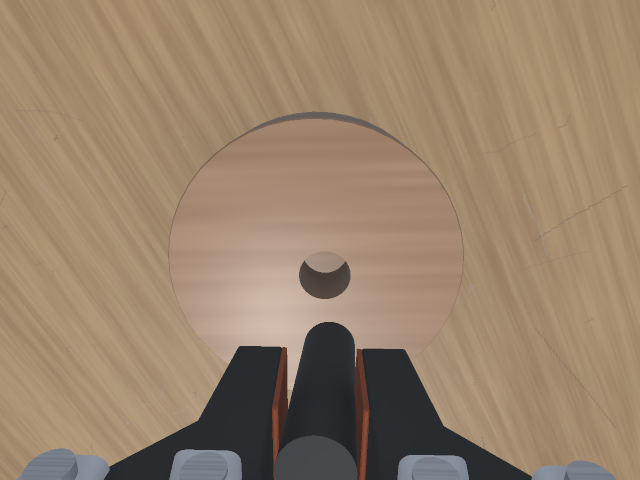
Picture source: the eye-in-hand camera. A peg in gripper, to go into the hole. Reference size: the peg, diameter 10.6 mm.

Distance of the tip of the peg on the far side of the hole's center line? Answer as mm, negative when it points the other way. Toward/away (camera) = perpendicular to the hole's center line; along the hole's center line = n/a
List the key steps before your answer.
Tip at (329, 345), hole at (324, 275)
Gap along the axis ≈ 29.2 mm
Pushed straight in, it lands at (328, 286)
Its miss has a component of 11.2 px away from the camera
Scale that way ≈ 3.41 px/mm
Offset = 11.2 / 3.41 = 3.3 mm
=> 3.3

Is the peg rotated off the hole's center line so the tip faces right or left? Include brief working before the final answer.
Tip at (329, 345)
30 mm back along its center line: (319, 432)
If it were straight, that would be at (330, 455)
The difference has a component of 10.8 px left
At about 6.84 px/mm, that's 10.8 / 6.84 = 1.6 mm
Its back end leans asin(1.6 / 30) = 3° that way, so its tip points right
=> right

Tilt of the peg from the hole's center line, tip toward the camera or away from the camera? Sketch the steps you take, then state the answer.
If it were straight, the peg would be seen about 32° from end-on
It's seen about 25° from end-on
Its back end leans 32 - 25 = 7° toward the camera, so its tip points away from the camera
=> away

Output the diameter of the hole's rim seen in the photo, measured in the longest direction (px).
52 px

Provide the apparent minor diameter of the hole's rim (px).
47 px

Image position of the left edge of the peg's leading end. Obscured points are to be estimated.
(304, 345)

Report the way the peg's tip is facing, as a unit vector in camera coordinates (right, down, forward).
[0.07, -0.21, 0.98]

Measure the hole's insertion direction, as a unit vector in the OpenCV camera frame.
[0.02, -0.34, 0.94]

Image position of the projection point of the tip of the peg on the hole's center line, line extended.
(324, 331)
